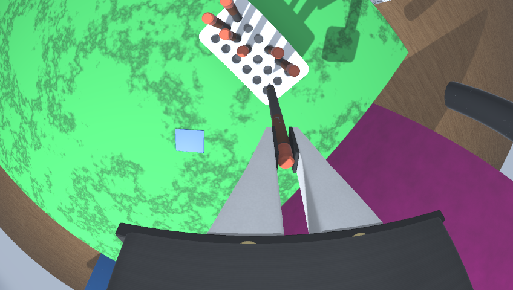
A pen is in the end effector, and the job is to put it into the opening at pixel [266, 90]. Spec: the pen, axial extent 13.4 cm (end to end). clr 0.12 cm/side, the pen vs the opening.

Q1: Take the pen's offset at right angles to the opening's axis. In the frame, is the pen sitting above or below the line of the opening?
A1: Above

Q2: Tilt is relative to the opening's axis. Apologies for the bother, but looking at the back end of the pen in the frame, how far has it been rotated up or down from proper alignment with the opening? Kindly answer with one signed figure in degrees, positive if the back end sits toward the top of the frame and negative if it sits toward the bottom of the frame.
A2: -6°

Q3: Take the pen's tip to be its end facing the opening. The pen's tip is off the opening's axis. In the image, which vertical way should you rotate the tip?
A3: Down

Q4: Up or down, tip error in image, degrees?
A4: Up 6°
